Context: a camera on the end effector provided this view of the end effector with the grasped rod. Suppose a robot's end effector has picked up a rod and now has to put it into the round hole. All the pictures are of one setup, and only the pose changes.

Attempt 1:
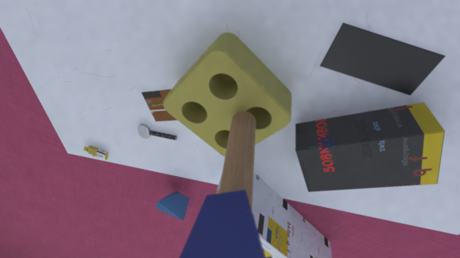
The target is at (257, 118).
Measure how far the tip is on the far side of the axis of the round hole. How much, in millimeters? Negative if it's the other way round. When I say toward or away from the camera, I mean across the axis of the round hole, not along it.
3
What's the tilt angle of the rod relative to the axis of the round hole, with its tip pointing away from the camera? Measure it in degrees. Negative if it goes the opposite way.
2
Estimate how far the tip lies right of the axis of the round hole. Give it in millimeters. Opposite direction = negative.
-9
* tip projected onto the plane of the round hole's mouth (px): (244, 118)
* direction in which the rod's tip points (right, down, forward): [0.11, -0.62, 0.78]

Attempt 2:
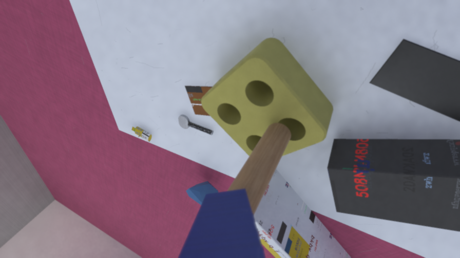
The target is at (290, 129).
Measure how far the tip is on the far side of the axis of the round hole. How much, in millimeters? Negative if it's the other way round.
5
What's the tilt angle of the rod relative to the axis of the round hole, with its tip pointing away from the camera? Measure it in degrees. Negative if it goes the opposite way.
6
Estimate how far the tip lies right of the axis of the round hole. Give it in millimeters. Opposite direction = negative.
-6
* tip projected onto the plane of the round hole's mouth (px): (279, 131)
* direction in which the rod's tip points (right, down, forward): [0.44, -0.52, 0.73]

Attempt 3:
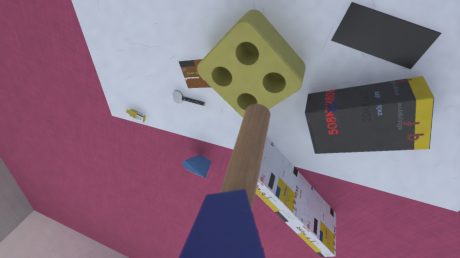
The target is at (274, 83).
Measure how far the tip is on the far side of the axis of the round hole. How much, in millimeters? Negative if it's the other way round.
-4
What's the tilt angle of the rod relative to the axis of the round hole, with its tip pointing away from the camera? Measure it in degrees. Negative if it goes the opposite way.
-2
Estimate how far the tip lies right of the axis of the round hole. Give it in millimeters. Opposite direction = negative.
-3
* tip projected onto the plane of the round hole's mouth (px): (272, 77)
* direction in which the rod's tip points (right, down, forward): [0.24, -0.68, 0.69]

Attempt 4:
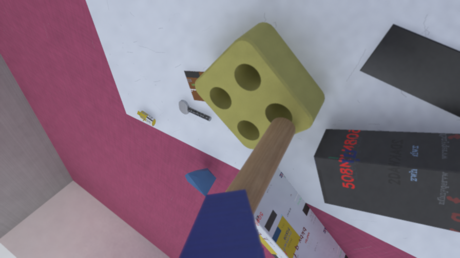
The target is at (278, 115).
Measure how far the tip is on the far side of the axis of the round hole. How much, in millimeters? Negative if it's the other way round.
4
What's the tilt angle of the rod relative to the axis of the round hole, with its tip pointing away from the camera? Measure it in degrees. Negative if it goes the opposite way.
4
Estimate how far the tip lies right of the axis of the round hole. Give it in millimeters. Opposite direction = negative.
7
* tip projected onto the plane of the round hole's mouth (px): (285, 124)
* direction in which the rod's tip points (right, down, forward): [0.47, -0.56, 0.68]

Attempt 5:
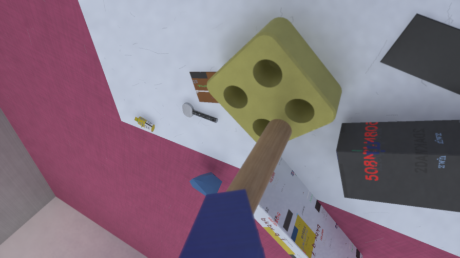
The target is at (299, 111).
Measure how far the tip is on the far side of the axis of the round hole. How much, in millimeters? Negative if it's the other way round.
13
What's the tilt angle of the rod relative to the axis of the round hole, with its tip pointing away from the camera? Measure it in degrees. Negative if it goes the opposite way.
4
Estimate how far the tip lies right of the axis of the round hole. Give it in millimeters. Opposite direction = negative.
-7
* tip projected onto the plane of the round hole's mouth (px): (283, 121)
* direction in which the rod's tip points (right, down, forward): [0.44, -0.55, 0.71]
